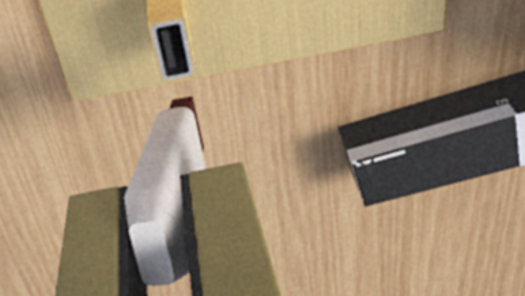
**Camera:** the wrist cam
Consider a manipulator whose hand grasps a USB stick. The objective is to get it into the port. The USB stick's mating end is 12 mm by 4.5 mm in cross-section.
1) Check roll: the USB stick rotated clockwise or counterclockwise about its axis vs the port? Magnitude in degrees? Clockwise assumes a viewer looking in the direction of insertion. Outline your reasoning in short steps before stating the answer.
Across its leading end, its midline runs from (177, 125) to (198, 122)
Matched to the port, that would run from (177, 124) to (198, 122)
So it's rolled about 2° counterclockwise
=> 2° counterclockwise
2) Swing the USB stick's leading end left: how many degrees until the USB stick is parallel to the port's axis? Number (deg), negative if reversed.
9
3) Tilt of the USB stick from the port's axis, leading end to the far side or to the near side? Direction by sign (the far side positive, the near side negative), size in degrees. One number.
17
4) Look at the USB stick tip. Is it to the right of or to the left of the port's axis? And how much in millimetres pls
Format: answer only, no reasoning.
1.4 mm right
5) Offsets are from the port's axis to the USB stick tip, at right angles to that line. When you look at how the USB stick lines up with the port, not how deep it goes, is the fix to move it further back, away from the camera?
No
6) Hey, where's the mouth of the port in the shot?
(172, 50)
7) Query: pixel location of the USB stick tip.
(188, 123)
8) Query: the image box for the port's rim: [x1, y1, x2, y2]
[154, 22, 189, 77]
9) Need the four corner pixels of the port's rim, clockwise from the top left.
(154, 28), (179, 22), (189, 72), (166, 77)
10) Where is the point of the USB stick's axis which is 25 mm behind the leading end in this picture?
(173, 176)
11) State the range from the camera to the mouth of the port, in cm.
15.1 cm
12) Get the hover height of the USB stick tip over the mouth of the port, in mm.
12.2
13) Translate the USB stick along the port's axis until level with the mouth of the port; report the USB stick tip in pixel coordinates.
(184, 89)
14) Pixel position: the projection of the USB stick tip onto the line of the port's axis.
(176, 83)
